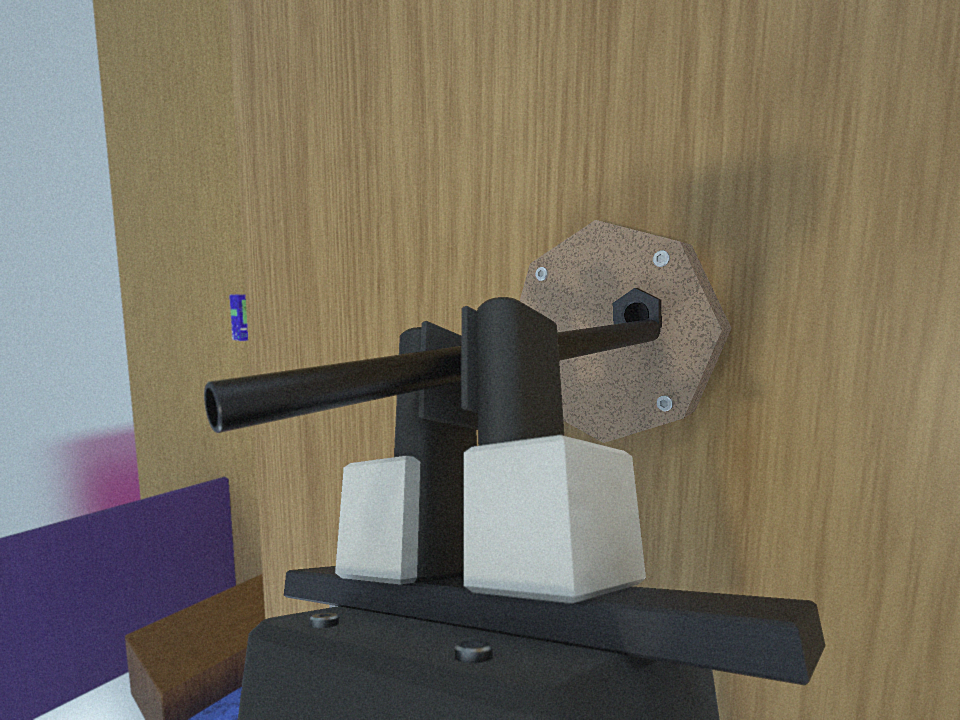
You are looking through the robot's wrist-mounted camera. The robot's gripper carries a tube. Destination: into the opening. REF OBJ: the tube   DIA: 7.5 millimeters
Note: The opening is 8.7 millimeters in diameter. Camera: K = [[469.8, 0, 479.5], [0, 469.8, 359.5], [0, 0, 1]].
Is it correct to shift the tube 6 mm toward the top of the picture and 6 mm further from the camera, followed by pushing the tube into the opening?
No. Tilt the tube's tail end 6 degrees nearer to the camera, pivoting on its leading end. Then make that move, and slide it straight in.

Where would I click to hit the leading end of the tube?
(649, 330)

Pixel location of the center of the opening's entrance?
(635, 314)

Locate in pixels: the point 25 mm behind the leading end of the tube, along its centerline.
(611, 337)

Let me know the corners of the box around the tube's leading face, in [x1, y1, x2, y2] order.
[639, 319, 660, 341]

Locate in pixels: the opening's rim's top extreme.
(634, 302)

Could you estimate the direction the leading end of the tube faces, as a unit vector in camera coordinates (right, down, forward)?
[0.71, -0.13, 0.69]

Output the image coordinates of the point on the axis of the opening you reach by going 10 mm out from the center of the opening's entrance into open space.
(623, 315)

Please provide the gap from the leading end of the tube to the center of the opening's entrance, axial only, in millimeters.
3 mm

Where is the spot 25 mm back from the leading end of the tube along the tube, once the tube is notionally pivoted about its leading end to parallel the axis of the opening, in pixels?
(619, 334)
